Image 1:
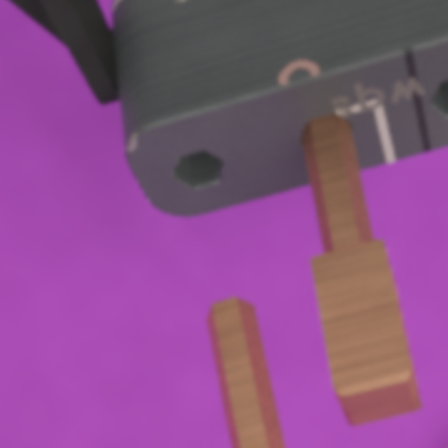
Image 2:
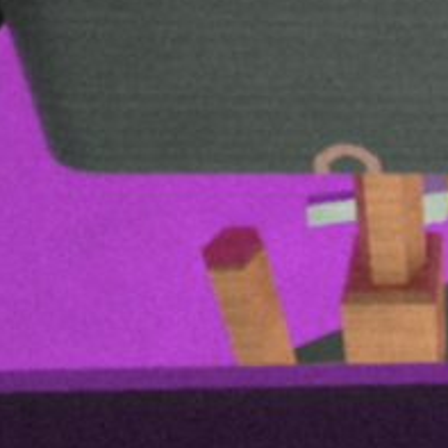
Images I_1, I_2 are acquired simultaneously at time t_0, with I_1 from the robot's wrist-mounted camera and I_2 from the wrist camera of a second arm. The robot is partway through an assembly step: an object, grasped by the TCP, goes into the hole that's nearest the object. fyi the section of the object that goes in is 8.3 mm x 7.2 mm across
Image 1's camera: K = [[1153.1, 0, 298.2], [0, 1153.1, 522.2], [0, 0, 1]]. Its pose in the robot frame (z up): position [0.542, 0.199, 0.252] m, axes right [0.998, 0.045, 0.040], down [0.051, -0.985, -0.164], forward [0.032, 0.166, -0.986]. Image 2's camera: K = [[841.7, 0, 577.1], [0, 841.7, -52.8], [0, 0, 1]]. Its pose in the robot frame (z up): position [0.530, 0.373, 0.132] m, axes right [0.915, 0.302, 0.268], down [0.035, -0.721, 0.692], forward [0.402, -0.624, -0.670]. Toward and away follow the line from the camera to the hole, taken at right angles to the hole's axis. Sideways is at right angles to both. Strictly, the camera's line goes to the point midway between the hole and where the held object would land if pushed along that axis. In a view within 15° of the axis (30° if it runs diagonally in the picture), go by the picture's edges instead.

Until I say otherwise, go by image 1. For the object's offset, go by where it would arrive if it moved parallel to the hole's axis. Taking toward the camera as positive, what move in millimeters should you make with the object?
2 mm

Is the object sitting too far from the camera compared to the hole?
Yes

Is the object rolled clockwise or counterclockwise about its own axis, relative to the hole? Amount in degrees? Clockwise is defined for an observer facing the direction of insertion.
0 deg

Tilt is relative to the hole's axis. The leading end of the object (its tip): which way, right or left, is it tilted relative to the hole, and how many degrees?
Left, 3°

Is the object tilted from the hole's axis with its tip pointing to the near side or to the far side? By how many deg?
Near side, 1 deg
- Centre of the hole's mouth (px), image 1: (199, 170)
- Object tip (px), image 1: (229, 308)
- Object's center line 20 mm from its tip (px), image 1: (251, 415)
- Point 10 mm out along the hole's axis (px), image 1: (205, 217)
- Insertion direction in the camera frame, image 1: [-0.14, -0.90, 0.41]
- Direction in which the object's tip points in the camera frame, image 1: [-0.20, -0.90, 0.40]
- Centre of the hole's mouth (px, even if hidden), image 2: (178, 95)
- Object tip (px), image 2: (232, 245)
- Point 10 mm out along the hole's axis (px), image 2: (193, 162)
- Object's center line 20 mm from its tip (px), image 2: (260, 340)
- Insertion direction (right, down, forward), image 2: [0.06, -0.87, -0.48]
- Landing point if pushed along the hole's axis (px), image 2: (198, 79)
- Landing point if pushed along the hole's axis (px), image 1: (211, 179)
